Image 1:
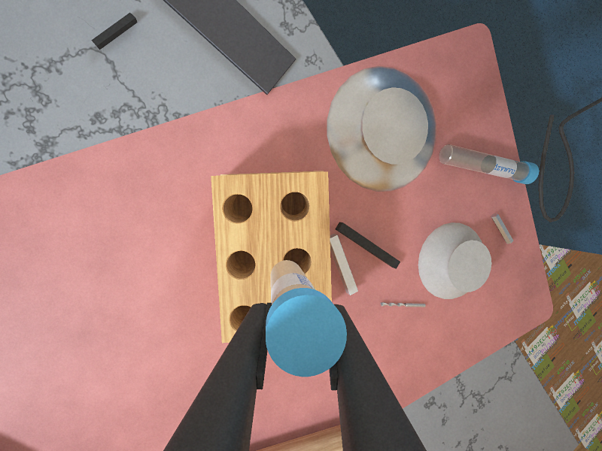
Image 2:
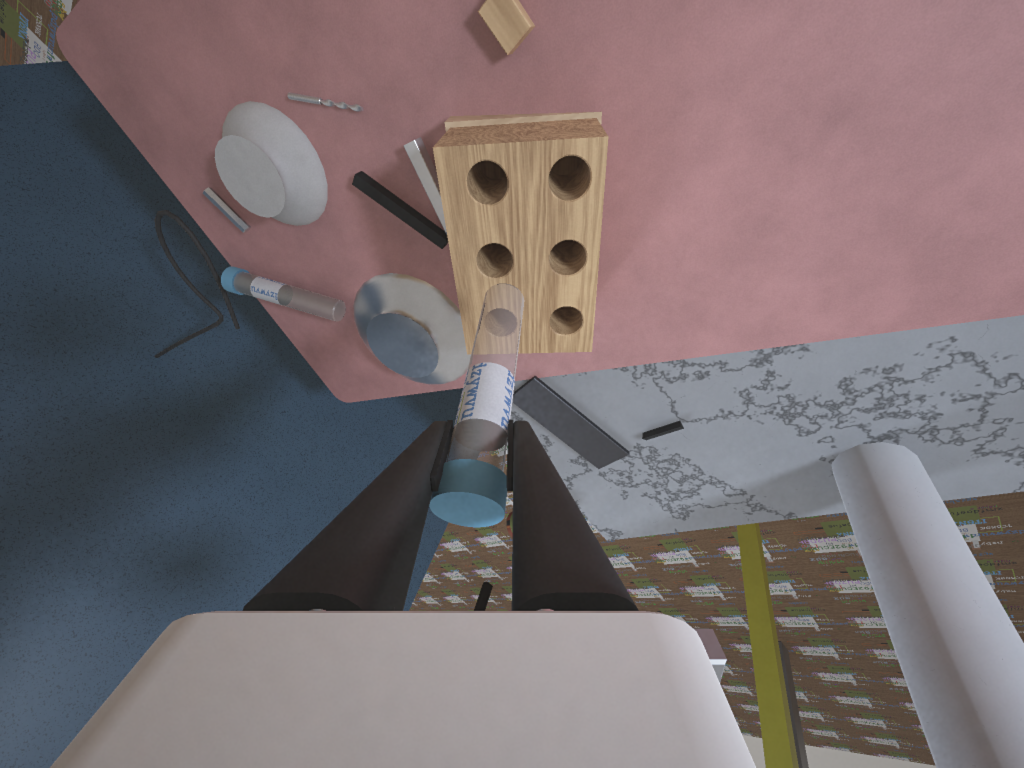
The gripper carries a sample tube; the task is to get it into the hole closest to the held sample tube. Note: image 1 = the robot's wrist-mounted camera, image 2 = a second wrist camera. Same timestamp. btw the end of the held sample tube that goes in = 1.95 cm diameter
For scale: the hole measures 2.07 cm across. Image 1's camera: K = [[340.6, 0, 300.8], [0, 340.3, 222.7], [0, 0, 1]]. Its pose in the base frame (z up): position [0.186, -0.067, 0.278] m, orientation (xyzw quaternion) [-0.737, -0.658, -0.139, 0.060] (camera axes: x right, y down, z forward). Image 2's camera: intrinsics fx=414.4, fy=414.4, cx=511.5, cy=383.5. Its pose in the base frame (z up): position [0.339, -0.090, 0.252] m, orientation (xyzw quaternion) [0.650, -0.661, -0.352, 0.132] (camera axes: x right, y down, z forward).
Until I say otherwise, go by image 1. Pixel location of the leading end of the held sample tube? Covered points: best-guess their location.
(286, 276)
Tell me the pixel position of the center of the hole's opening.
(297, 262)
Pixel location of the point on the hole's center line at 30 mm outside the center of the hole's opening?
(299, 272)
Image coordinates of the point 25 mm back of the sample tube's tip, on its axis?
(288, 283)
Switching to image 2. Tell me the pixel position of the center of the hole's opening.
(494, 261)
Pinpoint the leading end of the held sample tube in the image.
(504, 299)
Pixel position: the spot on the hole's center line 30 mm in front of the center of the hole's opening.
(489, 286)
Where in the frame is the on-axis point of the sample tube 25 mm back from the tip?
(498, 332)
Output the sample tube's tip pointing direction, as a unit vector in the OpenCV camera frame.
[0.09, -0.73, 0.68]
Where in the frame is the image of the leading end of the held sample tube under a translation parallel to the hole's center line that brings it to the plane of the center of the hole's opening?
(509, 263)
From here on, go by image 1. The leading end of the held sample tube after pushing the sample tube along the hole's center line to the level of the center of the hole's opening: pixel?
(286, 261)
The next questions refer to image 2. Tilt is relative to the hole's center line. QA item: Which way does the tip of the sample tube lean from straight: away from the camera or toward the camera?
The tip leans 7° toward the camera.
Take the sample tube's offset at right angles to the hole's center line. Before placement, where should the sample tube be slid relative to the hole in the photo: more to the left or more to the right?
It should be slid more to the left.
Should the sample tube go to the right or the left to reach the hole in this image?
The left
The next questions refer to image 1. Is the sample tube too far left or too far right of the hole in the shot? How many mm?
Left, 8.2 mm
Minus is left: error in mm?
-8.2 mm
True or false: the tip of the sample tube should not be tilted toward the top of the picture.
False
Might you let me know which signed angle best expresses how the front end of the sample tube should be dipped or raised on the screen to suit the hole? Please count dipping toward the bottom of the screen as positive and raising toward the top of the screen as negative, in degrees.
-6°
